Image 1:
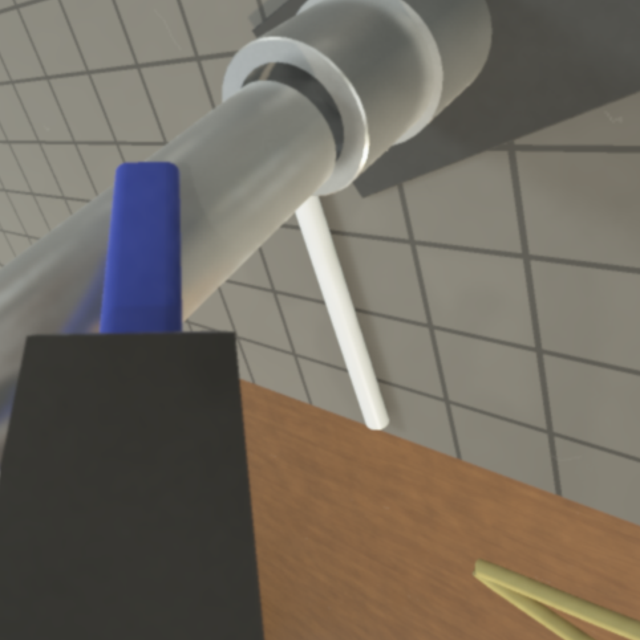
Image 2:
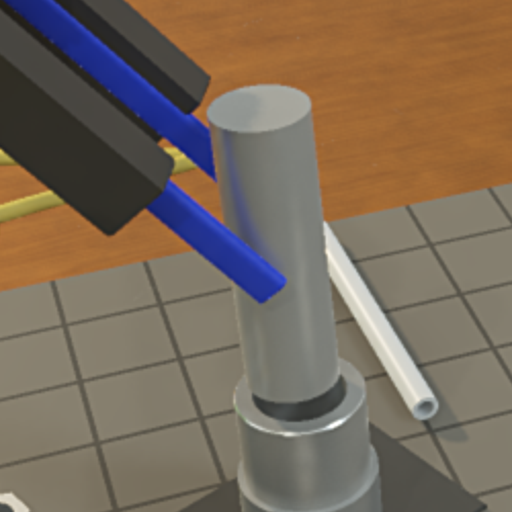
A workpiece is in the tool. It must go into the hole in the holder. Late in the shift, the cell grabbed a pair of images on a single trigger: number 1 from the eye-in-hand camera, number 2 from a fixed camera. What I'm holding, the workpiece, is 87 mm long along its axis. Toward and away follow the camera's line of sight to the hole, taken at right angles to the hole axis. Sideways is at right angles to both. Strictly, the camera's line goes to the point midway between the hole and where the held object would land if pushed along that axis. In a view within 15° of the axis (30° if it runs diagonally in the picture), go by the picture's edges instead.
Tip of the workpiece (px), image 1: [280, 138]
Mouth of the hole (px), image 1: [288, 121]
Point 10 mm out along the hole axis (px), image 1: [261, 141]
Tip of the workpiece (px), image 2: [293, 374]
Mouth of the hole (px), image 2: [299, 391]
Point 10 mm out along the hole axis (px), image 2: [296, 364]
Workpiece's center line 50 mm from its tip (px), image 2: [274, 227]
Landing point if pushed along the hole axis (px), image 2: [294, 389]
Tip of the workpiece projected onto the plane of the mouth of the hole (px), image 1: [294, 127]

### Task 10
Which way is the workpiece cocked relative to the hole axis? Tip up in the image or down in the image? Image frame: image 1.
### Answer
Up

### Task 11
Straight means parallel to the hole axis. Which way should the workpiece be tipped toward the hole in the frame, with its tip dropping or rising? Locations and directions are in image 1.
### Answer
dropping

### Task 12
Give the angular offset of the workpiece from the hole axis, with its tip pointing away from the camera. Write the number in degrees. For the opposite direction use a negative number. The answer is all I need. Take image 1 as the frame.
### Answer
-1.2

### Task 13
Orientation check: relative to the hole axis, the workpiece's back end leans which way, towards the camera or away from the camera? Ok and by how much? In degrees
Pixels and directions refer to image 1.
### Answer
Away, 1.2°
